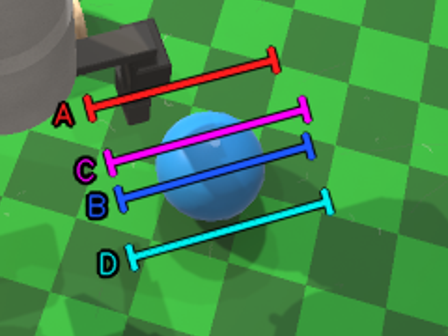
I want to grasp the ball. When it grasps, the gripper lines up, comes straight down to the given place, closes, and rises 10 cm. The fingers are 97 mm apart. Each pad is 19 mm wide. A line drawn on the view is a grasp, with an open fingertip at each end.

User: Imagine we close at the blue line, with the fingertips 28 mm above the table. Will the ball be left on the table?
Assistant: No.
